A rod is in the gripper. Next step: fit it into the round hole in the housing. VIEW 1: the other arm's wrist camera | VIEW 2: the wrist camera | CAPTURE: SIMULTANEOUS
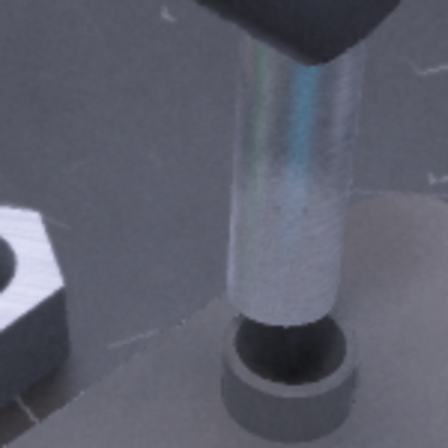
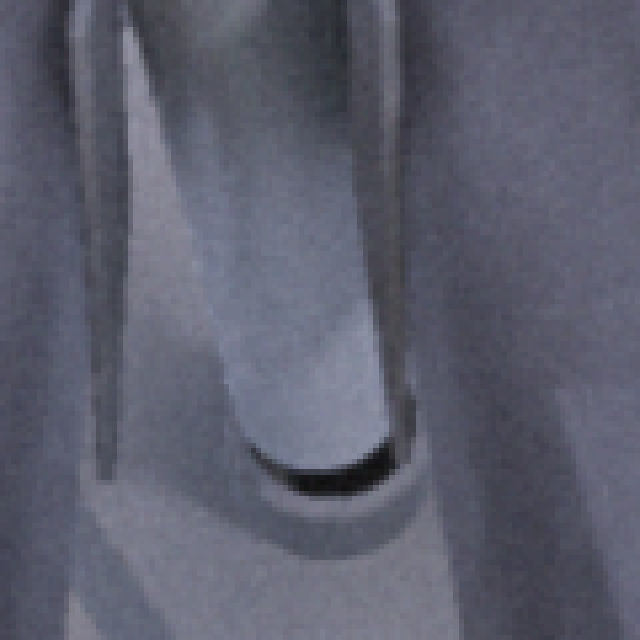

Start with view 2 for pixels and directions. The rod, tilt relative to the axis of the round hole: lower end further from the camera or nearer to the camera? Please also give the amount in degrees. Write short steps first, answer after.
If it were straight, the rod would be seen about 23° from end-on
It's seen about 26° from end-on
Its top leans 26 - 23 = 3° further from the camera, so its lower end points nearer to the camera
So: 3° nearer
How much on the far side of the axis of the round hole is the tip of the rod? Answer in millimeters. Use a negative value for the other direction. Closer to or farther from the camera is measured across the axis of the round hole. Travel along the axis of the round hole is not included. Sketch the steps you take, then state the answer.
View 2: lower end at (318, 390), round hole at (330, 417)
View 1: lower end at (281, 291), round hole at (290, 343)
Let g be the gap along the axis, d the offset away from view 2's camera, and s the offset to the right in view 2
s ≈ -0.8 mm
In view 2 it looks 1.7 mm out along the axis: 0.39 g + 0.92 d + 0.01 s = 1.7
In view 1 it looks 5.2 mm out along the axis: 0.68 g + 0.2 d - 0.7 s = 5.2
Solving: g = 7.2 mm, d = -1.2 mm
So: -1.2
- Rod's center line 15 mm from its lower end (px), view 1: (291, 167)
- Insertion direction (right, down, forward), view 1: [0.07, 0.73, 0.68]
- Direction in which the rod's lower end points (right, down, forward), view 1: [0.03, 0.79, 0.61]
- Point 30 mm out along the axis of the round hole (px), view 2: (333, 212)
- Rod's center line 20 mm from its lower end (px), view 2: (287, 240)
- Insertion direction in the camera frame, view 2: [-0.03, 0.56, 0.83]
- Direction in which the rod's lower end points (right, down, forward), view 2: [0.07, 0.59, 0.81]
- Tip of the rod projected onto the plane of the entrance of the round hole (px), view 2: (318, 433)
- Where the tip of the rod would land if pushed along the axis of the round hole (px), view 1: (278, 339)
